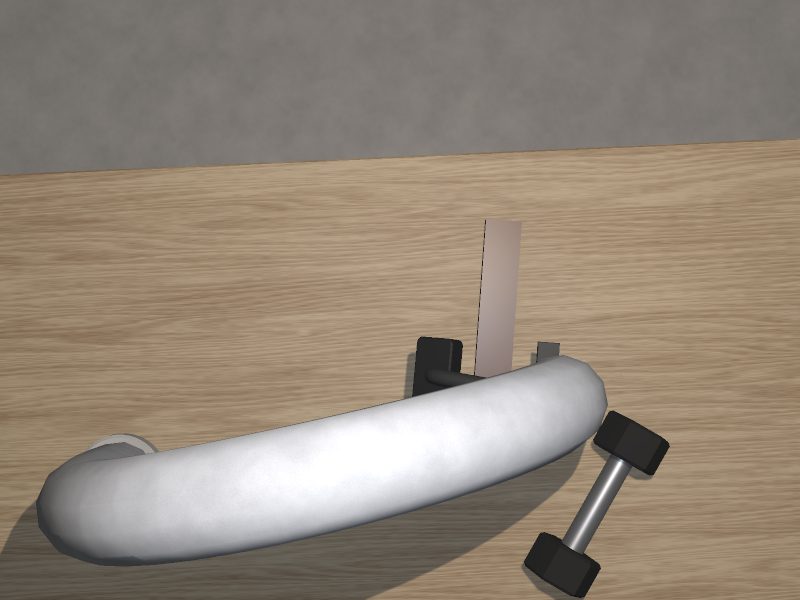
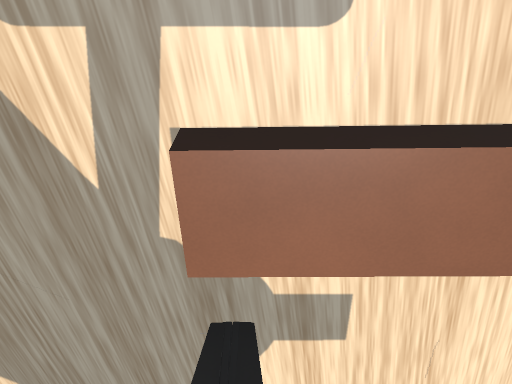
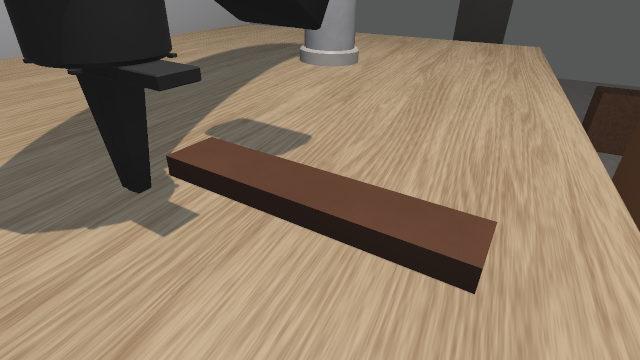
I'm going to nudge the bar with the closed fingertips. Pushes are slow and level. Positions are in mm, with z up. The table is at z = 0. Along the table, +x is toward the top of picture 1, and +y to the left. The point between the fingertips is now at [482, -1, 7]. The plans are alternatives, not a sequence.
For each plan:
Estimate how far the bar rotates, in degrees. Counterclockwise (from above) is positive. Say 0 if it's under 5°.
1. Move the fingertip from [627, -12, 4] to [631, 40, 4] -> 14
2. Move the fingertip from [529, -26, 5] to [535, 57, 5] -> -22
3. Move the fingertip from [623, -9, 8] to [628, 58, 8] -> 24
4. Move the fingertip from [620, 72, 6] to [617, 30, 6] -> -15
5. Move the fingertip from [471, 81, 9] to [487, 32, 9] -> 17
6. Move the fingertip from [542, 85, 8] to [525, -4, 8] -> 38
